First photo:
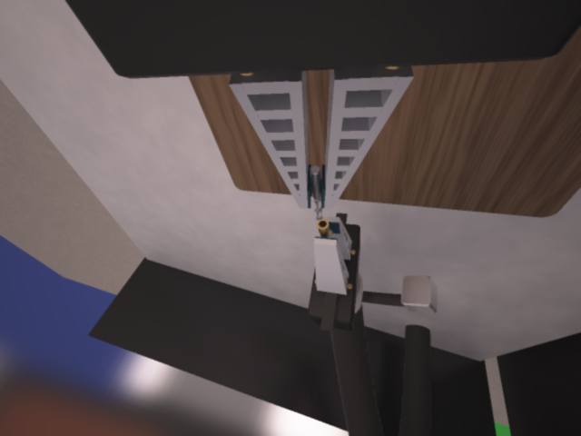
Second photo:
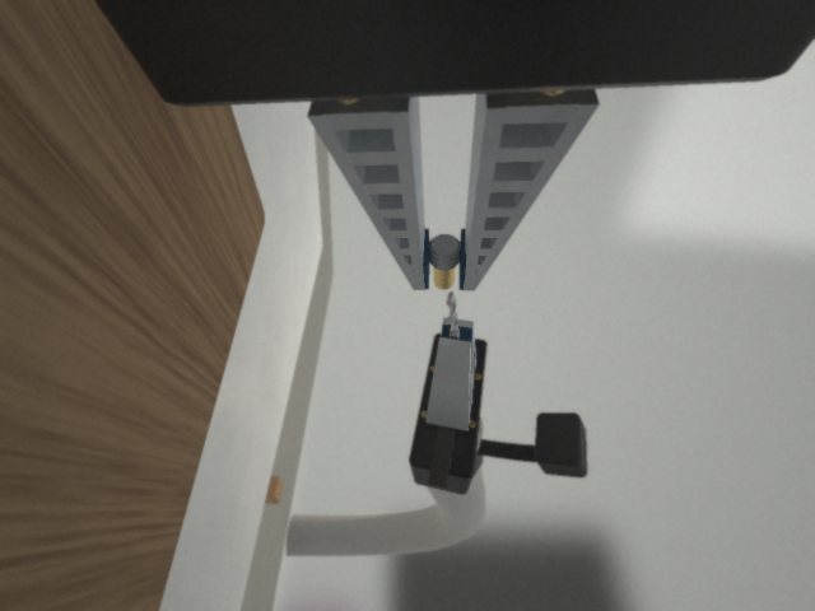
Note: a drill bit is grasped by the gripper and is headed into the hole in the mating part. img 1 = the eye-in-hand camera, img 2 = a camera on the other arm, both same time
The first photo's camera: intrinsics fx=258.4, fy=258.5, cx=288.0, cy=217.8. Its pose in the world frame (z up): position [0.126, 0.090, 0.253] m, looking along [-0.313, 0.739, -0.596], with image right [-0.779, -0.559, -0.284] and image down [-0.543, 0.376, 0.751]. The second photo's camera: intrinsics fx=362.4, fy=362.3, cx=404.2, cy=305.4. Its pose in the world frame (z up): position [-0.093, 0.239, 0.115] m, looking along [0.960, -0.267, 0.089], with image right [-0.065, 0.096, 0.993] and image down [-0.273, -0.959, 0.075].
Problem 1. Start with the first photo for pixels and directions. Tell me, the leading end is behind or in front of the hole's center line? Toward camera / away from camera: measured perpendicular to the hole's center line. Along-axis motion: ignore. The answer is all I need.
In front
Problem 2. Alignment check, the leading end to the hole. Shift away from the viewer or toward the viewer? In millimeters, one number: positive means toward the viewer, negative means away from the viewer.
-2.4
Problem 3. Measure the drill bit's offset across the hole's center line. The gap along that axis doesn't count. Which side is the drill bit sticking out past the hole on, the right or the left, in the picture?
left
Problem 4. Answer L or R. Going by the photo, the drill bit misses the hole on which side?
L
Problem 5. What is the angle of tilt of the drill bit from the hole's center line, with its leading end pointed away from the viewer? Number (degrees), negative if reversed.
7.1
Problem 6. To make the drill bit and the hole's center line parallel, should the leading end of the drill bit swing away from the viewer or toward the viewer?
Toward
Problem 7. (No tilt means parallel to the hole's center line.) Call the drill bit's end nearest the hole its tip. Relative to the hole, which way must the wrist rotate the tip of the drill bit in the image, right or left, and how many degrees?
Right, 4.3 degrees
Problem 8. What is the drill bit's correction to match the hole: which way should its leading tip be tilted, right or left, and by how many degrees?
Right, 4.3 degrees
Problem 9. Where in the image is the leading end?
[318, 218]
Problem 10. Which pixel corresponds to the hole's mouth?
[322, 224]
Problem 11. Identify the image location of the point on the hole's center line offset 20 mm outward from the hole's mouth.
[318, 209]
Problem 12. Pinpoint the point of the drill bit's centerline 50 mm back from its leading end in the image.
[315, 176]
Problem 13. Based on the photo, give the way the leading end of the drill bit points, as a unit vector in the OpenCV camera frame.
[0.14, 0.40, 0.91]
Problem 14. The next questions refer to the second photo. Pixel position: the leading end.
[450, 295]
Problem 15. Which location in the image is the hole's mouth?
[444, 281]
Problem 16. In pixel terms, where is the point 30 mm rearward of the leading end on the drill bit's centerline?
[454, 330]
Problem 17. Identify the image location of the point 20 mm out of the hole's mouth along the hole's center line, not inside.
[443, 304]
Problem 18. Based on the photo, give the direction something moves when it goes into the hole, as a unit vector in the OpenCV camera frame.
[-0.09, -0.47, -0.88]
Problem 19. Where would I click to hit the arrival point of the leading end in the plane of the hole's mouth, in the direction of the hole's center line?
[451, 279]
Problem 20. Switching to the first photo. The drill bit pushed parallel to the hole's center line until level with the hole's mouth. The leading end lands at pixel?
[321, 227]
